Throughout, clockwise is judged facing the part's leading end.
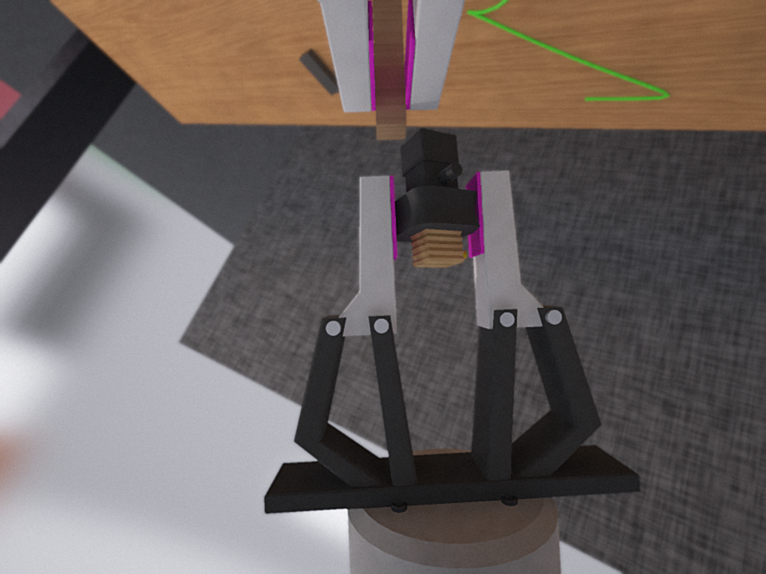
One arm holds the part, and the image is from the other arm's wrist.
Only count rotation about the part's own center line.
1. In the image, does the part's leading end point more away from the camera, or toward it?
Away

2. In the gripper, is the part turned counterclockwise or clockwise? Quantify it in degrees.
Counterclockwise, 26 degrees
